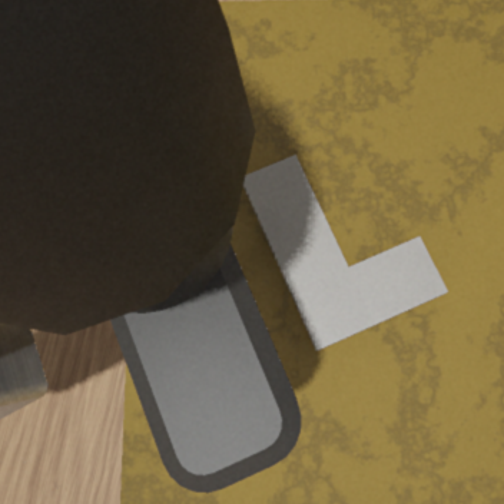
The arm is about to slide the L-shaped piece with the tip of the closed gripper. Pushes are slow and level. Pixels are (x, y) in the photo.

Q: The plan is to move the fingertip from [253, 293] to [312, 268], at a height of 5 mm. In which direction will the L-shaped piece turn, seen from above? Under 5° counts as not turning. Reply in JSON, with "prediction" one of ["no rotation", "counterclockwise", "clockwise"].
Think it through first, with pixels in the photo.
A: In the photo, it goes mostly right.
The center of mass is at [331, 260].
The push's line passes through the center of mass.
Pushing right, through the center of mass, slides it with almost no turn.
Answer: {"prediction": "no rotation"}
